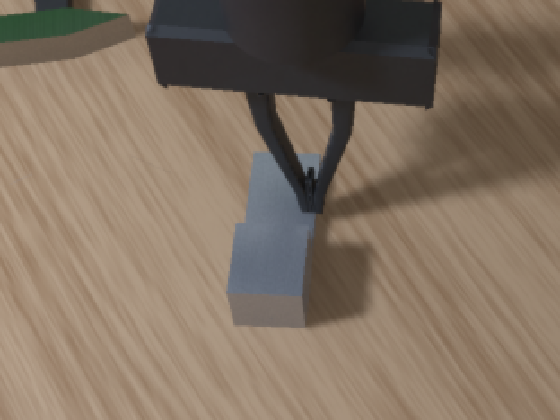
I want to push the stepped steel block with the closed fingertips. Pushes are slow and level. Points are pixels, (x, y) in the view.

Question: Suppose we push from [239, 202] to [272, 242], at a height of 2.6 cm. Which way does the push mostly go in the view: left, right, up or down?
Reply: down

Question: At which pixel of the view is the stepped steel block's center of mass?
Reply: [274, 254]

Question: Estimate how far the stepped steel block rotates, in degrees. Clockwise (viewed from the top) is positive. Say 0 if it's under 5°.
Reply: 0
